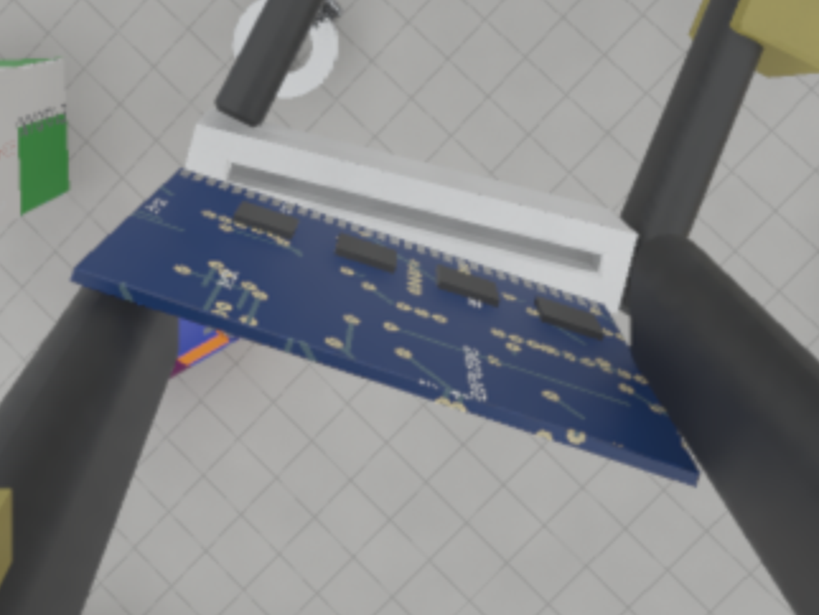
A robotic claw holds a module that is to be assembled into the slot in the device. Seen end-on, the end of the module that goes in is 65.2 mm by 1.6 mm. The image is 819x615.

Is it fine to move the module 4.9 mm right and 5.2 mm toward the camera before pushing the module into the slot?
Not yet. That move goes the wrong way. Tilt the module's rear end 4° right, pivoting on its leading end. Twist it 3° counterclockwise, as seen from its rear end. Shift the module 4.9 mm right and 5.2 mm away from the camera. Then slide it straight in.
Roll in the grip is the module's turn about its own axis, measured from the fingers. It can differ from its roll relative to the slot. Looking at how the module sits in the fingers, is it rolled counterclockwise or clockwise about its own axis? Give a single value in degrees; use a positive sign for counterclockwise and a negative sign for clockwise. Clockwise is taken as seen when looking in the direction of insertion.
-17
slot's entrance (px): (415, 219)
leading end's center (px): (389, 239)
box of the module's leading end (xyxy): [185, 169, 596, 311]
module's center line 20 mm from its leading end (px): (386, 286)
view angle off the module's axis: 16°
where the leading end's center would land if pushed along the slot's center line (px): (380, 197)
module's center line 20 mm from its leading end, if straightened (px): (398, 286)
